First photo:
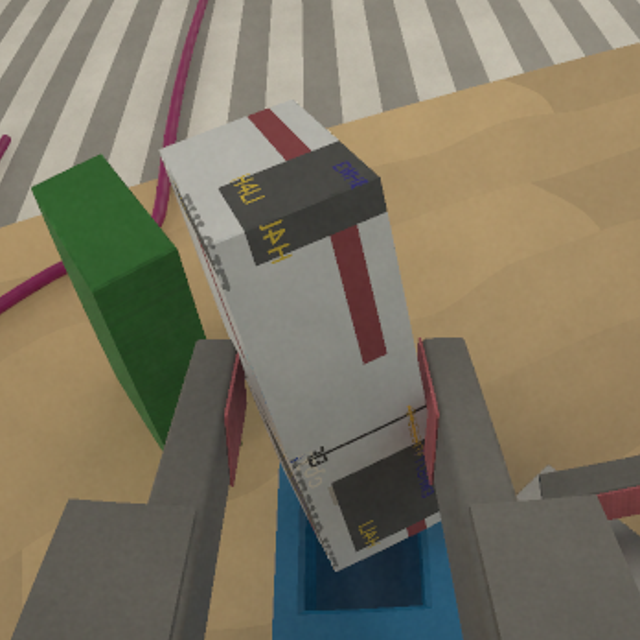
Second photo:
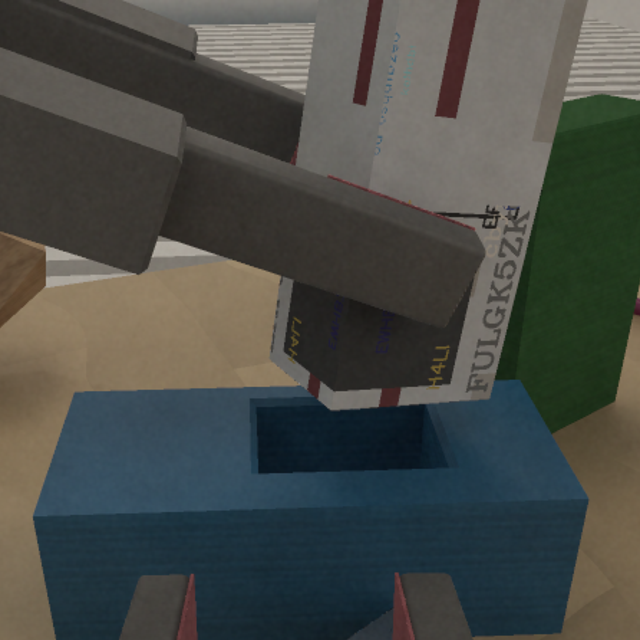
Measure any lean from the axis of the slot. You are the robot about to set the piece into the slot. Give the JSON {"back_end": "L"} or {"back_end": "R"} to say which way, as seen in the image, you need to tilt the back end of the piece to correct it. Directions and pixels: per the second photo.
{"back_end": "L"}

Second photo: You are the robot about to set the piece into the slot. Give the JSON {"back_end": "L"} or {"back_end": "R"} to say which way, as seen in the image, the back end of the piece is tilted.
{"back_end": "R"}

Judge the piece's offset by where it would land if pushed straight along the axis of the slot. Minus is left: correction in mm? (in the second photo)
-5.9 mm

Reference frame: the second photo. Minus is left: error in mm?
5.9 mm

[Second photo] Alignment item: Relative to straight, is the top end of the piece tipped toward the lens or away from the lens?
The top end is tipped 8° away from the lens.

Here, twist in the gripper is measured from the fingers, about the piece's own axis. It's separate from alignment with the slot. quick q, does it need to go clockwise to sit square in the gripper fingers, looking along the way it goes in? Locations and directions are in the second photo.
yes

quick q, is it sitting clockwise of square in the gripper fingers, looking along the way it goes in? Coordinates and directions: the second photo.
no

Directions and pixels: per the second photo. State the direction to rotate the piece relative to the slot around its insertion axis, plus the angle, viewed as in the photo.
clockwise, 24°

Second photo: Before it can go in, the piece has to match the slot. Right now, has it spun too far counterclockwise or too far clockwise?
counterclockwise

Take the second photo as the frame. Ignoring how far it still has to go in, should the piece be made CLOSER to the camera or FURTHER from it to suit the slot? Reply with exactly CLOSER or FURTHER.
CLOSER

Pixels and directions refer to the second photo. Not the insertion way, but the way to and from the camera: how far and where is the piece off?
1.1 mm too far from the camera

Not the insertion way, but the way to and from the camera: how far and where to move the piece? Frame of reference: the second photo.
1.1 mm closer to the camera
